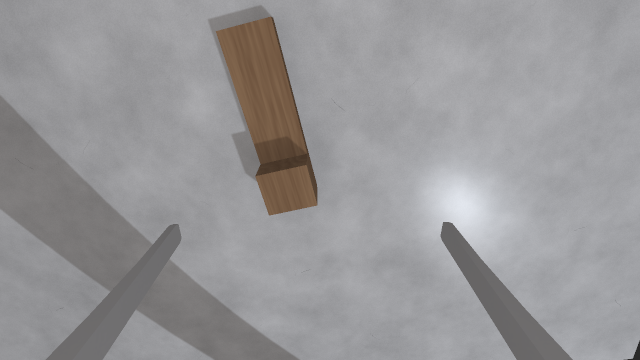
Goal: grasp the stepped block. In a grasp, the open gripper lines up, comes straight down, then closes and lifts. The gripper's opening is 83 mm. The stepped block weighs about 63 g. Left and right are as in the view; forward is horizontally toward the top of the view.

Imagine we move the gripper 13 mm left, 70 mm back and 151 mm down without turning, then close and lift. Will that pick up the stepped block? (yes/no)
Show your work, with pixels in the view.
Open fingertips: [250, 199] and [347, 198]
Their height above the table: 18 mm
Way in: clear.
The fingers overlap it by 19 mm from their tips.
They meet a corner or a slope.
That's too steep for friction to hold.
Answer: no

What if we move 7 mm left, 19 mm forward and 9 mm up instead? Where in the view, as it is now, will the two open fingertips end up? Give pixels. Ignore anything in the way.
[127, 191] and [441, 189]

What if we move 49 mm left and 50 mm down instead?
[117, 170] and [297, 169]

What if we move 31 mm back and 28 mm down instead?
[219, 253] and [406, 251]

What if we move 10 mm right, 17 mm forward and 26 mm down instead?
[227, 151] and [450, 150]

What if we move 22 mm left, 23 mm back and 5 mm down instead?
[136, 276] and [366, 274]

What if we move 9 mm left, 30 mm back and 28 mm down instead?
[199, 251] and [386, 250]

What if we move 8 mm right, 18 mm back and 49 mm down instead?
[245, 203] and [414, 202]

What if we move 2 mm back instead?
[182, 236] and [441, 234]
